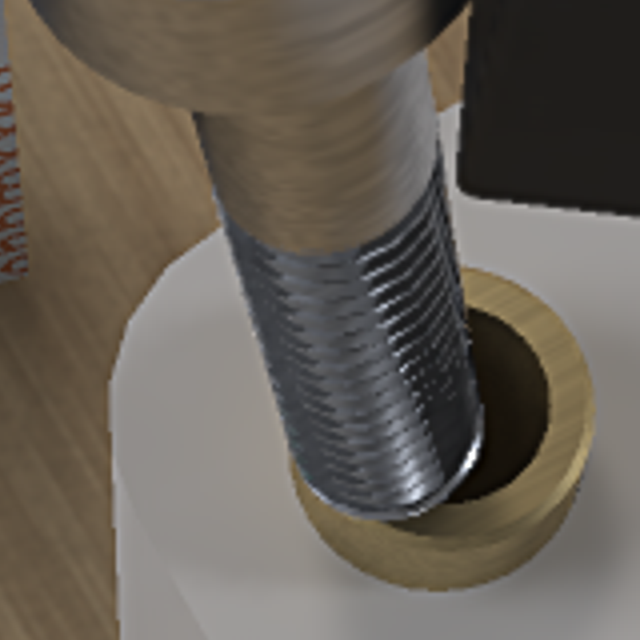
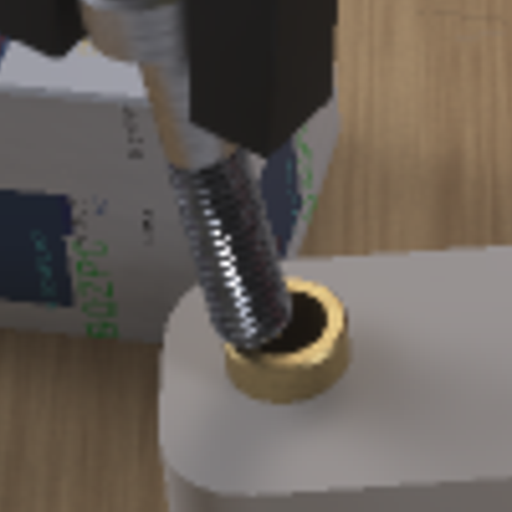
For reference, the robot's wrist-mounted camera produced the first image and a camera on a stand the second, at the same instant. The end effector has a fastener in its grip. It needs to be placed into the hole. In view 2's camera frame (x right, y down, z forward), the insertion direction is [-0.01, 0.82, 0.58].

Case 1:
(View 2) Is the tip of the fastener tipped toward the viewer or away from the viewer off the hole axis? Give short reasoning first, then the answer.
If it were straight, the fastener would be seen about 44° from end-on
It's seen about 50° from end-on
Its top leans 50 - 44 = 6° away from the viewer, so its tip points toward the viewer
Answer: Toward

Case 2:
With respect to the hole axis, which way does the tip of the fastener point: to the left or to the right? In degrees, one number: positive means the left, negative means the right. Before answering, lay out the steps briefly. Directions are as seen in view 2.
Tip at (253,320)
30 mm back along its center line: (186,82)
If it were straight, that would be at (226,98)
The difference has a component of 37.6 px to the left
At about 10.78 px/mm, that's 37.6 / 10.78 = 3.5 mm
Its top leans asin(3.5 / 30) = 7° that way, so its tip points to the right
Answer: -7

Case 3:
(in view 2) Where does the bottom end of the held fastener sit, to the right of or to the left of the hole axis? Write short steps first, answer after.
Tip at (253,320), hole at (284,322)
Gap along the axis ≈ 0.7 mm
Pushed straight in, it lands at (254,325)
Its miss has a component of 30.0 px to the left
Scale that way ≈ 10.39 px/mm
Offset = 30.0 / 10.39 = 2.9 mm
Answer: Left
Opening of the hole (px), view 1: (445,403)
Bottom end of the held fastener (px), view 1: (386,432)
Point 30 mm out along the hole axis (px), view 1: (524,8)
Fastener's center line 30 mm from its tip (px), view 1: (296,30)
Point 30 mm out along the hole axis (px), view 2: (257,100)
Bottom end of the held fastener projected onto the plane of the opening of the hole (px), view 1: (385,439)
